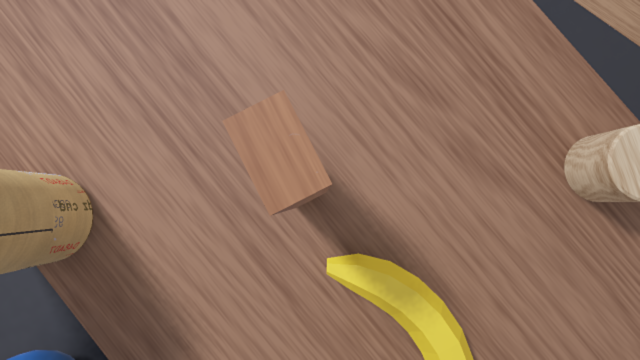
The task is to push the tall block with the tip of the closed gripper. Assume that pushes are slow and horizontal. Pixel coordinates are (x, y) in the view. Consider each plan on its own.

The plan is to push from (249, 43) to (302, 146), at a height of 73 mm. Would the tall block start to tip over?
Yes

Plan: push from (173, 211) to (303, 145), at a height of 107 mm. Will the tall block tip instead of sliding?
Yes
